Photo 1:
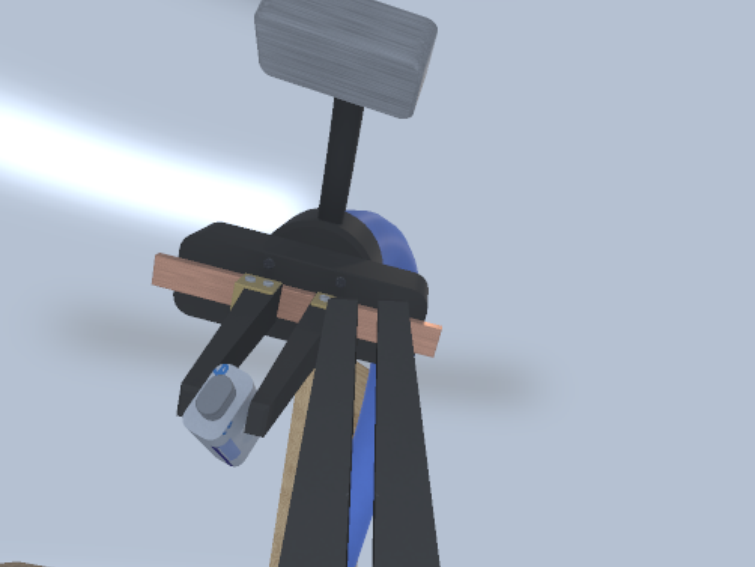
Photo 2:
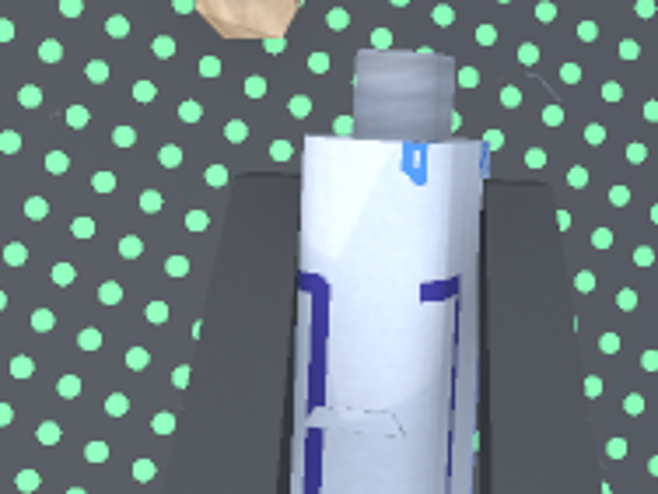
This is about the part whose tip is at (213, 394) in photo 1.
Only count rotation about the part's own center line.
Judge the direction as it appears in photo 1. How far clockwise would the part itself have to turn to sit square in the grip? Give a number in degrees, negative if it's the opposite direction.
-15
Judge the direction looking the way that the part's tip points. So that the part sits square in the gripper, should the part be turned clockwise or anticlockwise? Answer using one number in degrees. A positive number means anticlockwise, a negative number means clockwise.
-15
